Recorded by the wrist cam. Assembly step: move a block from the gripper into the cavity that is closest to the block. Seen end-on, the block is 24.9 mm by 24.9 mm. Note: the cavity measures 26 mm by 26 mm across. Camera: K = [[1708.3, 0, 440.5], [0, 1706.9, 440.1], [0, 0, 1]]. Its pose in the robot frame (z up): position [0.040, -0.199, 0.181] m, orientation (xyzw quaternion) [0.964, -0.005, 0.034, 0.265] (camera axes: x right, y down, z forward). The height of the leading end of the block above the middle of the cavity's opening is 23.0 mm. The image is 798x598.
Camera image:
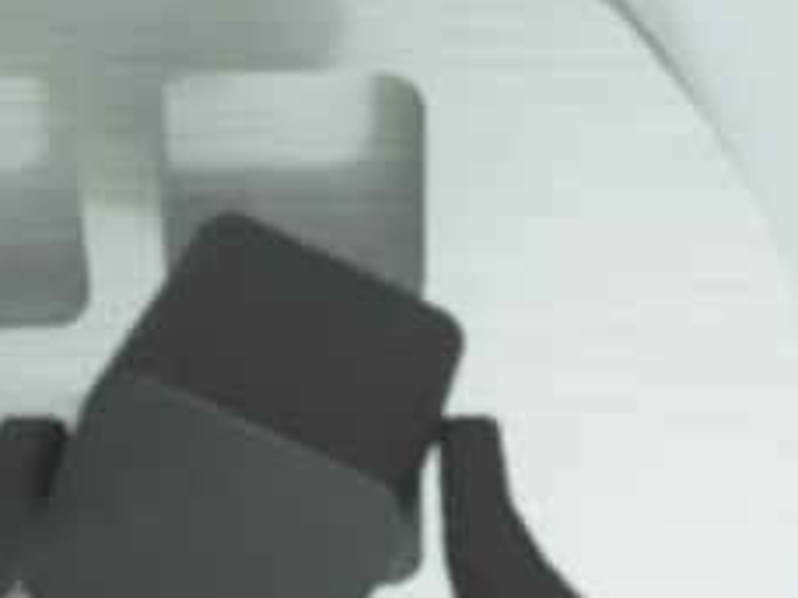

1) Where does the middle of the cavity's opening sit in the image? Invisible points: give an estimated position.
(293, 202)
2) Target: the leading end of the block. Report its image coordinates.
(295, 374)
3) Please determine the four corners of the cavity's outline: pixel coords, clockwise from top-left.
(147, 75), (427, 71), (426, 319), (168, 325)
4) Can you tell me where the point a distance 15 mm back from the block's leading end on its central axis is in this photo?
(250, 467)
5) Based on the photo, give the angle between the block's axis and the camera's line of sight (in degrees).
34°
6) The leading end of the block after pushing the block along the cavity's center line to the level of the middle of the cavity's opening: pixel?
(296, 264)
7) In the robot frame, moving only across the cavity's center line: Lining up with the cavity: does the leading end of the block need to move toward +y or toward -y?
+y
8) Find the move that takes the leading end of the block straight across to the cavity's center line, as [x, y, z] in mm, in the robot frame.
[-0.1, 6.5, 0.0]
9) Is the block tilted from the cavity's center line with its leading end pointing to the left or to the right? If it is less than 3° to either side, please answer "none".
right
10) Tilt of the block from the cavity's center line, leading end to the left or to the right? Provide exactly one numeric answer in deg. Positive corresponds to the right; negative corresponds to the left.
14
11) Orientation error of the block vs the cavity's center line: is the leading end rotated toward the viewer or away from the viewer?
toward
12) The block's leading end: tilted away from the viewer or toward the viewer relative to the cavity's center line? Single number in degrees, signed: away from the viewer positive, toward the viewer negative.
-2
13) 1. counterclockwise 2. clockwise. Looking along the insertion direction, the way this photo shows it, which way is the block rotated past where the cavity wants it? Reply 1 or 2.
2
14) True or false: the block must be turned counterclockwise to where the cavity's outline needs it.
True
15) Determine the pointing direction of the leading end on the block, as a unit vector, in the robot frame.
[0.24, 0.03, -0.97]
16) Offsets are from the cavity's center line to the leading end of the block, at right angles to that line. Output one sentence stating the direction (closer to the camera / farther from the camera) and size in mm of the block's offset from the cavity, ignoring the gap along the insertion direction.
The block is 6.5 mm farther from the camera.
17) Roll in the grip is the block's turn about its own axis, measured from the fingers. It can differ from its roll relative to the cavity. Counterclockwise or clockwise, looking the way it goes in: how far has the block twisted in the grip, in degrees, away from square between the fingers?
clockwise, 23 degrees
